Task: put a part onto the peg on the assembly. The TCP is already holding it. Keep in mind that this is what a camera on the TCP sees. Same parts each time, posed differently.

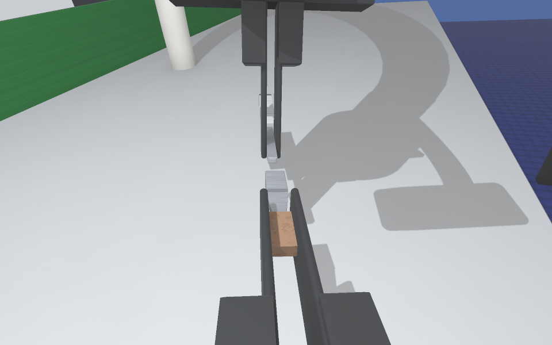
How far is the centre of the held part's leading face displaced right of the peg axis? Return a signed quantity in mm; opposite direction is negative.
0.0
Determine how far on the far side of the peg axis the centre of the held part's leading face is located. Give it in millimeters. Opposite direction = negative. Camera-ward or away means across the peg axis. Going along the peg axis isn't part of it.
0.0
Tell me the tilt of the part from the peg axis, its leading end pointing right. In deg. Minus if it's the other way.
0
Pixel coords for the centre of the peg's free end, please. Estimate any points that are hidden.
[272, 160]
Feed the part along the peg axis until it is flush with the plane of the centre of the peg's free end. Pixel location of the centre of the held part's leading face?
[272, 160]

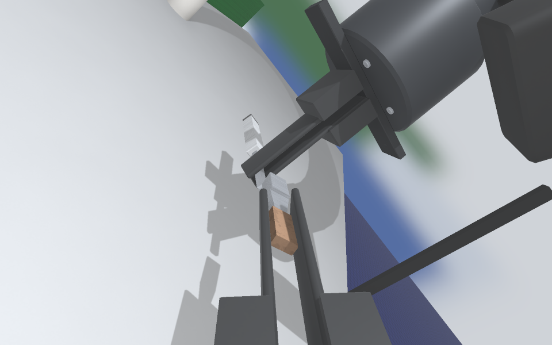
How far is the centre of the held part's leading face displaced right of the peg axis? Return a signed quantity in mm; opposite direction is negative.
+7.0
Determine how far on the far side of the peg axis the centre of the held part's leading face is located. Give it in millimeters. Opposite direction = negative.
-7.8
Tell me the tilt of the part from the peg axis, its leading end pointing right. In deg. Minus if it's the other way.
+2
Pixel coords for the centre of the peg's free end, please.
[262, 189]
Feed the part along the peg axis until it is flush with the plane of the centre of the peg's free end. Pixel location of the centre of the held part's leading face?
[272, 175]

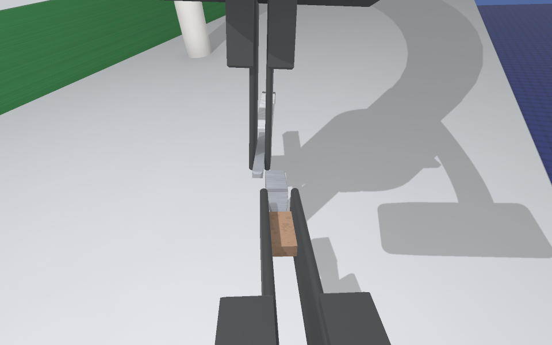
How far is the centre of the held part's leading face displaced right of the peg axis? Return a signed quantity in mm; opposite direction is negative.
+9.3
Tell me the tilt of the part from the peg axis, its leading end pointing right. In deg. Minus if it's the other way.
-5
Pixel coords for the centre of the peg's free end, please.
[257, 175]
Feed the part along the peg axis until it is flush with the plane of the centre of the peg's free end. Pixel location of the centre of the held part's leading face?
[274, 176]

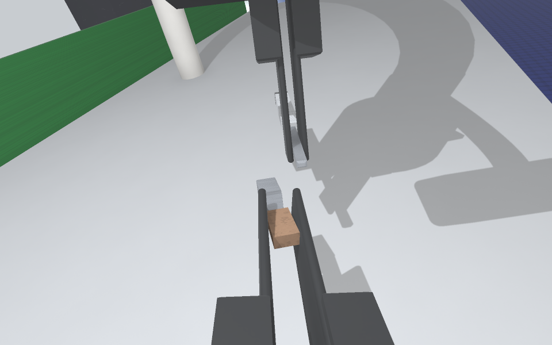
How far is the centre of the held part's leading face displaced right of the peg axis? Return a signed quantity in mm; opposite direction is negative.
-20.6
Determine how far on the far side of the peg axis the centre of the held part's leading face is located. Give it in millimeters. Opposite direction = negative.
+8.0
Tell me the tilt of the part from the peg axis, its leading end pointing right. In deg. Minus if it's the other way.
-7
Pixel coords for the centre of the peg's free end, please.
[302, 164]
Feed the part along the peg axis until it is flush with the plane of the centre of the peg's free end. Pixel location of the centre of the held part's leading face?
[266, 184]

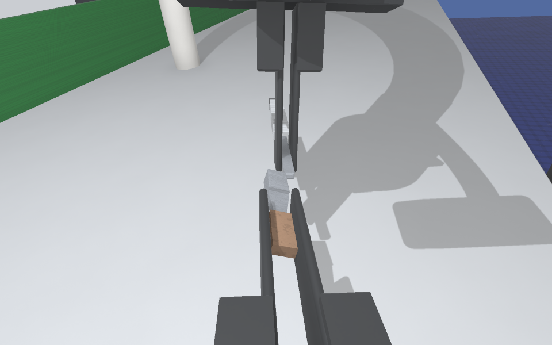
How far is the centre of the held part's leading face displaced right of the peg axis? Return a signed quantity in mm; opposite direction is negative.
-7.9
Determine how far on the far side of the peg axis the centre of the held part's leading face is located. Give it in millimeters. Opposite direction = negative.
-2.1
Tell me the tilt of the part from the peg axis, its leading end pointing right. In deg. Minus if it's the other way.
0
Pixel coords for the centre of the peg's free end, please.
[289, 176]
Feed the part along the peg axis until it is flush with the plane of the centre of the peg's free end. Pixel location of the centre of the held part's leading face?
[274, 175]

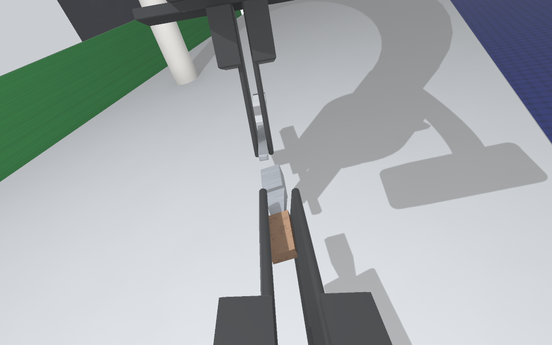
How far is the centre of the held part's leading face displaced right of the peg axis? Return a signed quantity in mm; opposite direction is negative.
+4.0
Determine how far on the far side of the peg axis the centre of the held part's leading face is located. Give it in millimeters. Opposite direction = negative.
-2.1
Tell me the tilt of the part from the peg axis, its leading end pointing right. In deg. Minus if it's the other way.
-1
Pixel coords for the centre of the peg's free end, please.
[263, 158]
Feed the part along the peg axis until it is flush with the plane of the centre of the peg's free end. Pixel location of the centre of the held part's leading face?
[270, 154]
